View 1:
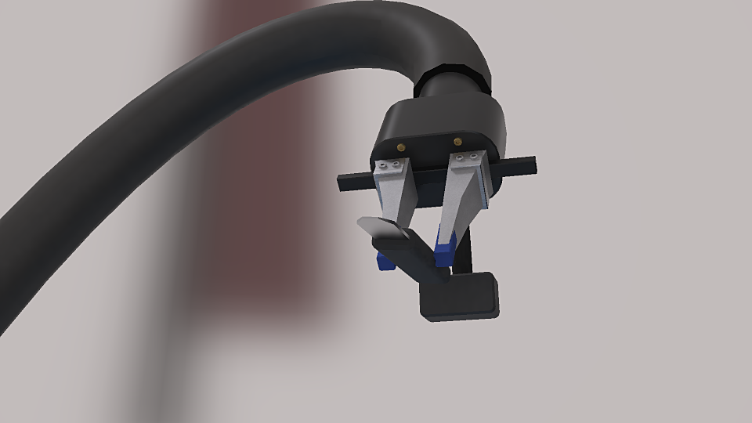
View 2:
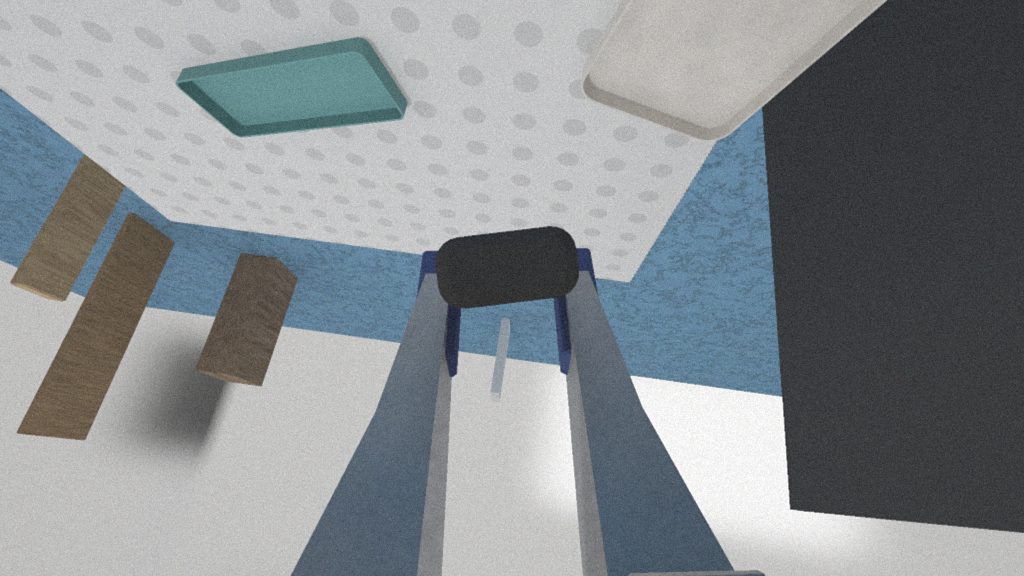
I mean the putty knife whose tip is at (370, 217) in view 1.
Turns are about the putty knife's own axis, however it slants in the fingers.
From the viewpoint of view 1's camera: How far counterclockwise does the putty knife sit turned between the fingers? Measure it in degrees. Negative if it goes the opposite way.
-5.9

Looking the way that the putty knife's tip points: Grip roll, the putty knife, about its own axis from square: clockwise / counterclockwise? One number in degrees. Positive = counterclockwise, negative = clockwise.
5.9

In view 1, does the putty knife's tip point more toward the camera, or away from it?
toward

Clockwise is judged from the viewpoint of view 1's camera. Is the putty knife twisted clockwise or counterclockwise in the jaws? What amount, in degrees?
5.9° clockwise

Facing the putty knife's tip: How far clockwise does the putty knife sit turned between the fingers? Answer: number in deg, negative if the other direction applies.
5.9
